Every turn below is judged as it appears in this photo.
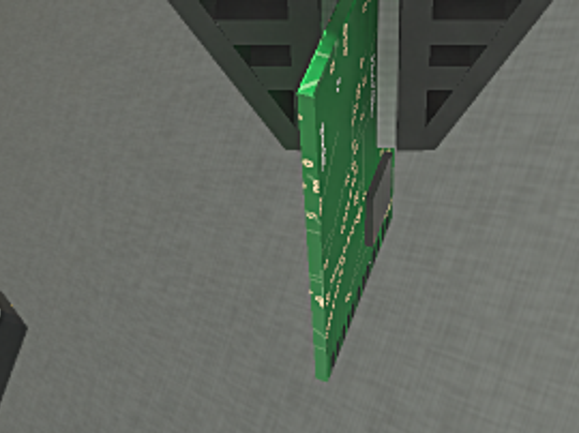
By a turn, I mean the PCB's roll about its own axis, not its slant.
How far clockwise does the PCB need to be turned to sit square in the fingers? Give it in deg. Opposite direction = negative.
-19
